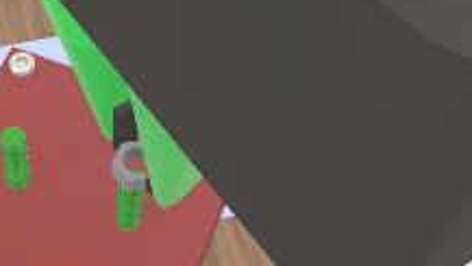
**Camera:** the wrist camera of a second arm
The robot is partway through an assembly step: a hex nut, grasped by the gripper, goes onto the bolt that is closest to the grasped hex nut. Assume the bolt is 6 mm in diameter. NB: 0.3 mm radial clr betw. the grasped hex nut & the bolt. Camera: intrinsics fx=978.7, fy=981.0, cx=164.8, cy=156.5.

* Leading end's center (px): (135,171)
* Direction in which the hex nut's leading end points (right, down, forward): [-0.10, 0.49, 0.87]
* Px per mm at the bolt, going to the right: 4.4
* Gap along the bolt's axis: 3.6 mm
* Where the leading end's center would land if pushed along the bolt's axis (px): (135,179)
